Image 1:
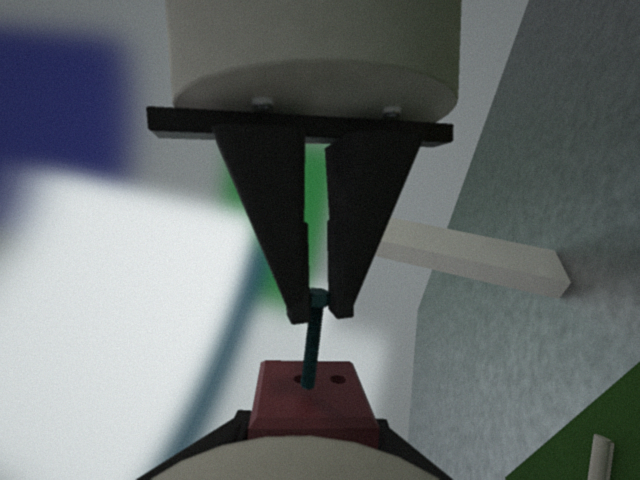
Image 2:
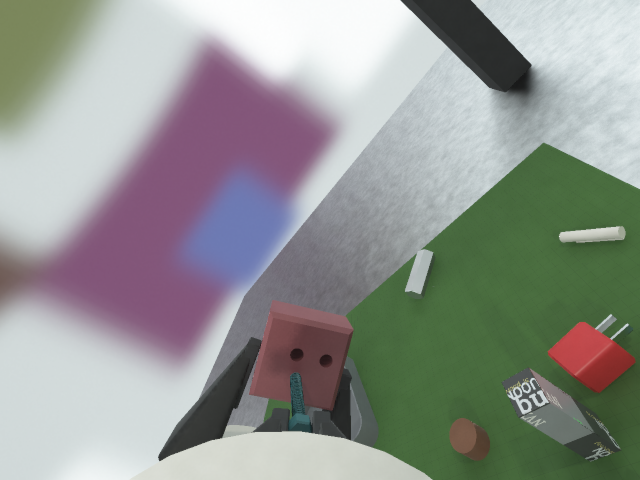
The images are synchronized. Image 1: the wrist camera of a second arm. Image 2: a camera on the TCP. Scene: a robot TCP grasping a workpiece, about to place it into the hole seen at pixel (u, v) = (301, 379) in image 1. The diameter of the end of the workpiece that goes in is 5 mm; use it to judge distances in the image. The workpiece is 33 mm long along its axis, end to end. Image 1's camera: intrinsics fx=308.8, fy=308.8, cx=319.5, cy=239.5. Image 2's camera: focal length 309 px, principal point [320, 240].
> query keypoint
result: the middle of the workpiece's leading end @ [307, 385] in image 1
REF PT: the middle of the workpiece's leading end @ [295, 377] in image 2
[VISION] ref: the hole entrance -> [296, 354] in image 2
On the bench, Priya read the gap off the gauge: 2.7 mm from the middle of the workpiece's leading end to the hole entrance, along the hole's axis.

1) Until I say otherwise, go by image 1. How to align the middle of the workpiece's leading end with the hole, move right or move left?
left

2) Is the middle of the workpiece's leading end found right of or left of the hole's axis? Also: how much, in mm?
right, 2.2 mm

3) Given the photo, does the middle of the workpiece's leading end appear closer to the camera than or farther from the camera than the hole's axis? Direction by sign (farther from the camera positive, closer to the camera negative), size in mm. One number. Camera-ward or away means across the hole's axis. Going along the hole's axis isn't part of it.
-8.5

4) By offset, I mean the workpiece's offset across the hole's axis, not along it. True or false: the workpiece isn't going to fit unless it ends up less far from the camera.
False

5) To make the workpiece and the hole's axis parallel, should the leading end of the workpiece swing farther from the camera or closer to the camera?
closer

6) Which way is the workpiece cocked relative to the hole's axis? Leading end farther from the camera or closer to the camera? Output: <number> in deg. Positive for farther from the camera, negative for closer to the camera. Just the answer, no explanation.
3

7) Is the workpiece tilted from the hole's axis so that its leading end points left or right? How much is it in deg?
left, 3 degrees
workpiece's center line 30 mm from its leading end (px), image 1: [317, 300]
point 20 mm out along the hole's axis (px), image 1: [305, 326]
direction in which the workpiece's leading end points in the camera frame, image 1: [-0.11, 0.98, 0.14]
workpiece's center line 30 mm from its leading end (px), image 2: [299, 426]
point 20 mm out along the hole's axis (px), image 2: [298, 377]
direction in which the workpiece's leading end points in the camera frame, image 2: [-0.13, -0.11, 0.99]
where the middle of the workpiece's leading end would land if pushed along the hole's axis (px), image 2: [295, 374]
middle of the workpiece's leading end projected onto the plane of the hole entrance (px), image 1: [307, 393]
